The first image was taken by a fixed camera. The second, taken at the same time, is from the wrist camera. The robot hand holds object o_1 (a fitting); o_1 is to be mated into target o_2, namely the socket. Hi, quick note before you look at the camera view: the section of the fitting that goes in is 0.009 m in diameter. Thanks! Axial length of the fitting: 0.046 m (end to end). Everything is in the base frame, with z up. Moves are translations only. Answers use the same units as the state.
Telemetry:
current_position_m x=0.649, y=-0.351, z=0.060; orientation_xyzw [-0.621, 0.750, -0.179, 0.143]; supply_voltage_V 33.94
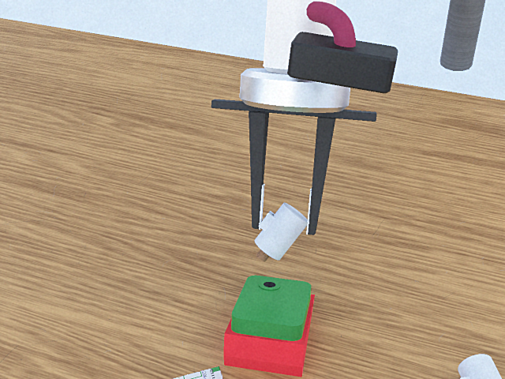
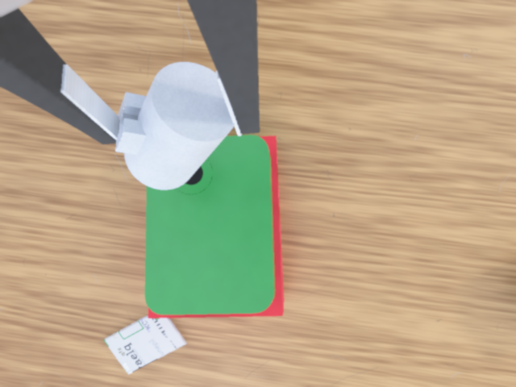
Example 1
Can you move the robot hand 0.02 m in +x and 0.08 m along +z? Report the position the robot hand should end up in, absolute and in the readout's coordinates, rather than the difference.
x=0.669, y=-0.351, z=0.140
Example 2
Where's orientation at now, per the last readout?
[-0.621, 0.750, -0.179, 0.143]
